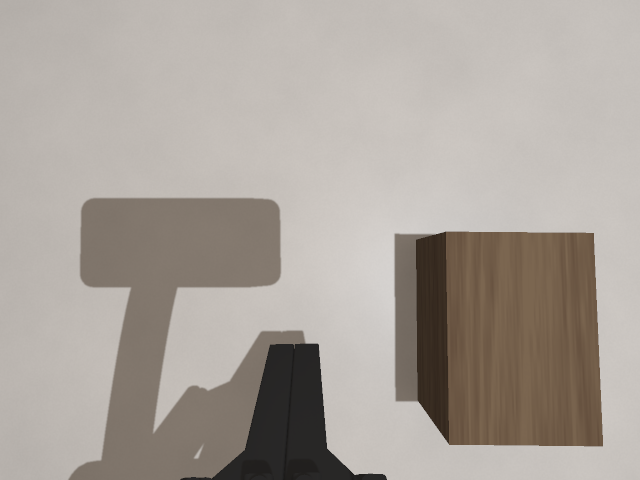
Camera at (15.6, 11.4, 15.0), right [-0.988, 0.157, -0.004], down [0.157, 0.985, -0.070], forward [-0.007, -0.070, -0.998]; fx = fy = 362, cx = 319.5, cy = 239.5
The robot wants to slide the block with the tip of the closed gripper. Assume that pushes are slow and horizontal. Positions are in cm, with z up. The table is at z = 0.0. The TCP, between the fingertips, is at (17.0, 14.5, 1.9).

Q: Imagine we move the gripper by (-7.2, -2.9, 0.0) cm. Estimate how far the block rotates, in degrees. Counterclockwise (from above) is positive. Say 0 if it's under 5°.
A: -29
